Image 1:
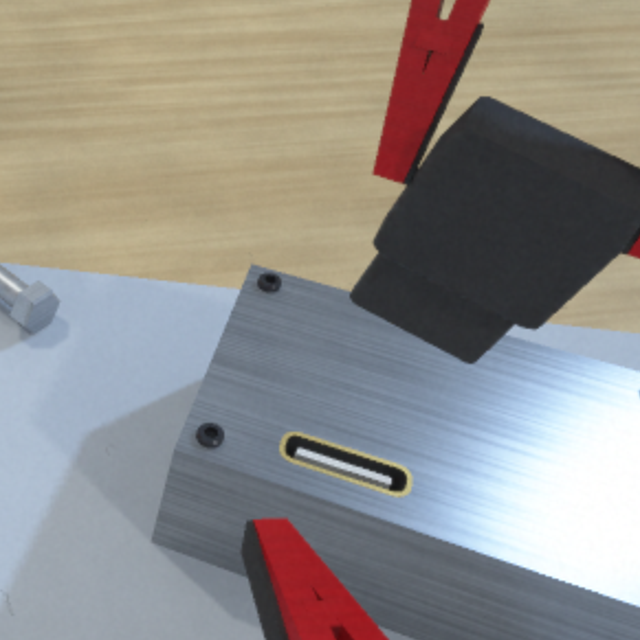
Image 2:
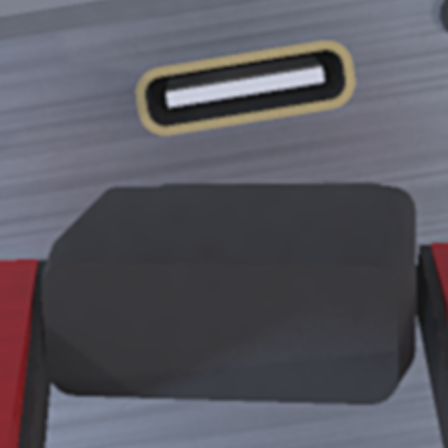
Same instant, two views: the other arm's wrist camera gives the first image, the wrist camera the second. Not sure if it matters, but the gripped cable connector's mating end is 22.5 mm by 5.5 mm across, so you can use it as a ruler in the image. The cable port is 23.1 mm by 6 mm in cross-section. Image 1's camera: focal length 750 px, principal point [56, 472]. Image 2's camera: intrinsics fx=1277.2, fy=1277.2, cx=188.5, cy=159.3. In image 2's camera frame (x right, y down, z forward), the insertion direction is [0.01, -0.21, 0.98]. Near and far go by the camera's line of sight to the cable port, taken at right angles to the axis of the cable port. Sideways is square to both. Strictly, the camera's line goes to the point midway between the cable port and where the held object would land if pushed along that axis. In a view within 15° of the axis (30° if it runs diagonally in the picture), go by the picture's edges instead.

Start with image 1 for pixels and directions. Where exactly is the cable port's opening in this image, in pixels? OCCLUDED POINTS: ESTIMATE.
[345, 463]
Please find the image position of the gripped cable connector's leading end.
[413, 324]
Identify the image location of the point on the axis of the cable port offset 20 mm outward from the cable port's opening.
[384, 394]
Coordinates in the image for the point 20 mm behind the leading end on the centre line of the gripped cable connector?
[495, 229]
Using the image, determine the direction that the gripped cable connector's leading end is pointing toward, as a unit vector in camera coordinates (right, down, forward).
[-0.16, 0.50, 0.85]
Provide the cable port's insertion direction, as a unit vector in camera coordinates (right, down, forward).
[-0.02, 0.57, 0.82]
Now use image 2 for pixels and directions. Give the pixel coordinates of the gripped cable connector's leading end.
[270, 210]
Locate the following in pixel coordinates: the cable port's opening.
[245, 88]
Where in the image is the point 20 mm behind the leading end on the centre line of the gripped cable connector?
[241, 276]
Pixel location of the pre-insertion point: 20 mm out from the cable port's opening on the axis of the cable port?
[252, 119]
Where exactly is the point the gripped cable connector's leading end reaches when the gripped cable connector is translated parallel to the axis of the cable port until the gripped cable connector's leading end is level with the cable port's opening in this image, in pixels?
[256, 145]
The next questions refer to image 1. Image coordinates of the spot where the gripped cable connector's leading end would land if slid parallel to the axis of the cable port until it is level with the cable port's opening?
[350, 437]
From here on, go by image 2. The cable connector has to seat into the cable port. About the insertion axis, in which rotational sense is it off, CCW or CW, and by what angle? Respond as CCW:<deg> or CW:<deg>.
CW:7
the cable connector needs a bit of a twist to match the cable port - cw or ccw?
ccw
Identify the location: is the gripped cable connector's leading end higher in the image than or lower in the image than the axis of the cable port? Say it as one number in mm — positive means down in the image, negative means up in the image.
6.7
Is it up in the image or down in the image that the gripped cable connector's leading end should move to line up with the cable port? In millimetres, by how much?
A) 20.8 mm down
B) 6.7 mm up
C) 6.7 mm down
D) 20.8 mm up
B
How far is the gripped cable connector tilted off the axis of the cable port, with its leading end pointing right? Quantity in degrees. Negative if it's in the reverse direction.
10
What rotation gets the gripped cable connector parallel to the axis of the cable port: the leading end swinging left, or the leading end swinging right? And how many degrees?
left, 10 degrees
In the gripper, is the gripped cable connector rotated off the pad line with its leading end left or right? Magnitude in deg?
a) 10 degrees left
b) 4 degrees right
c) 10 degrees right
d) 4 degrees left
c
